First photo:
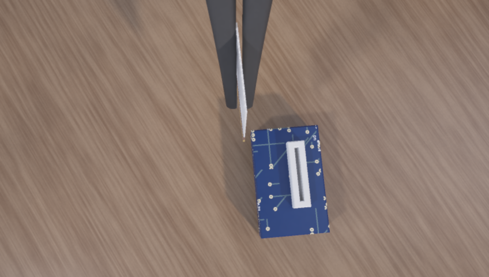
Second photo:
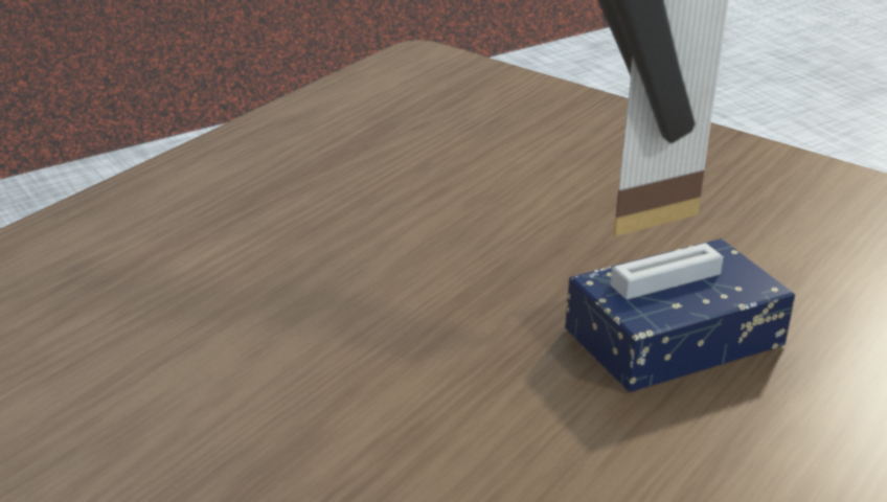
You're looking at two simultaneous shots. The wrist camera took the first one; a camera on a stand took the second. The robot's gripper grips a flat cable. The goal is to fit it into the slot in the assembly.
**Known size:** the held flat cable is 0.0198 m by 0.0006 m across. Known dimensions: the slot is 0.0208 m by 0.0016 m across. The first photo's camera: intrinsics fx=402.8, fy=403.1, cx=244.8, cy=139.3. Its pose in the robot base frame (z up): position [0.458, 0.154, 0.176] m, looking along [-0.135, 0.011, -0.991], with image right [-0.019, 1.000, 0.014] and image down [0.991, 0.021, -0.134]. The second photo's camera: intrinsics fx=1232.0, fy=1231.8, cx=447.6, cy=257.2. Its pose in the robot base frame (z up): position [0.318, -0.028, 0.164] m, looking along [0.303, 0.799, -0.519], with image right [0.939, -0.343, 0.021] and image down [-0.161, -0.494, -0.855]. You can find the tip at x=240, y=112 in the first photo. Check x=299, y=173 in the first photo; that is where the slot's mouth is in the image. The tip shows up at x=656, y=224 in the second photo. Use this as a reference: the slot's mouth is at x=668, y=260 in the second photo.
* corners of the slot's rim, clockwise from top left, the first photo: x=294, y=147, x=298, y=147, x=304, y=200, x=300, y=201
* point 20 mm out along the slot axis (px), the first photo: x=307, y=170
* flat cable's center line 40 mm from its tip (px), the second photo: x=680, y=30
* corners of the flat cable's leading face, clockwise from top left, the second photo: x=614, y=234, x=695, y=213, x=697, y=215, x=616, y=236
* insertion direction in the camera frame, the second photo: [-0.02, 0.85, 0.52]
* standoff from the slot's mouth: 25.3 mm
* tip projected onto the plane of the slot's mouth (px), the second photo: x=643, y=330
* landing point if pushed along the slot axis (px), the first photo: x=240, y=125
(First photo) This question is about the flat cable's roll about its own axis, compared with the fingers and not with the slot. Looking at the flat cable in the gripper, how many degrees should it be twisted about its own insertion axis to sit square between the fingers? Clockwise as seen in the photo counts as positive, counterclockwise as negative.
6°
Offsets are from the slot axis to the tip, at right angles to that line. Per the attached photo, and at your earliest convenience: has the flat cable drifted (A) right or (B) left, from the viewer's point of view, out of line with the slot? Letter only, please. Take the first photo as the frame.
B
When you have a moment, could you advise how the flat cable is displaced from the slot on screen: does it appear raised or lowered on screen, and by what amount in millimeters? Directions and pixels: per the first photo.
Raised, 19.1 mm
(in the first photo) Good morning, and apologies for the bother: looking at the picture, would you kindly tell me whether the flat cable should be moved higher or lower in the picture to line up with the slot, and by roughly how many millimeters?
Lower, by 19.1 mm
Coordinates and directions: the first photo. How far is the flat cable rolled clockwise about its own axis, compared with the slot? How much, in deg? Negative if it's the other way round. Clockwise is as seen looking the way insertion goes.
-1
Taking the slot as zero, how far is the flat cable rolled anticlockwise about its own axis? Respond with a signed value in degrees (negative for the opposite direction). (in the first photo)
1
